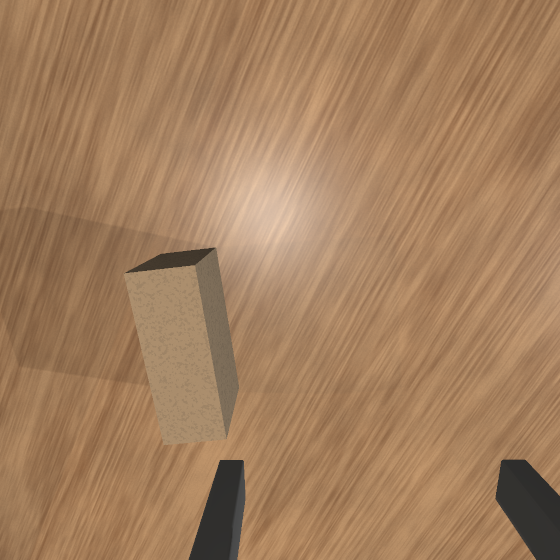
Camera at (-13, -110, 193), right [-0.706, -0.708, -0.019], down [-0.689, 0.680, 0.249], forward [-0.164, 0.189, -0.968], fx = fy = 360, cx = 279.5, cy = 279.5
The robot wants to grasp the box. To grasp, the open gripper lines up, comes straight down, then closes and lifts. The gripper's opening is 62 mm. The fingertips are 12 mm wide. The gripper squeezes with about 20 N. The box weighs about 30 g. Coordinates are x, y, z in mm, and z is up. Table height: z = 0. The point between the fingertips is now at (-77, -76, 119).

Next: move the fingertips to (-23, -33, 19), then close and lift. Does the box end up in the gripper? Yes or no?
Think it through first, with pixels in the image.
Open fingertips: (134, 313) and (254, 311)
Their height above the table: 19 mm
Way in: clear.
The fingers overlap it by 28 mm from their tips.
Width at the pads: 30 mm
Once gripped, the pads press on it head-on.
Weight: about 30 g
Center of mass: (191, 340), 13 mm horizontally from the middle of where it's gripped
The pads can hold that.
Answer: Yes

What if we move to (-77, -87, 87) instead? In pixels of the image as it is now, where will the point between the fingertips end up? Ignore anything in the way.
(375, 381)

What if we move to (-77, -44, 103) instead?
(280, 498)

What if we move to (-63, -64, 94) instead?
(296, 413)

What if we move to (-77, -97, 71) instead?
(384, 343)
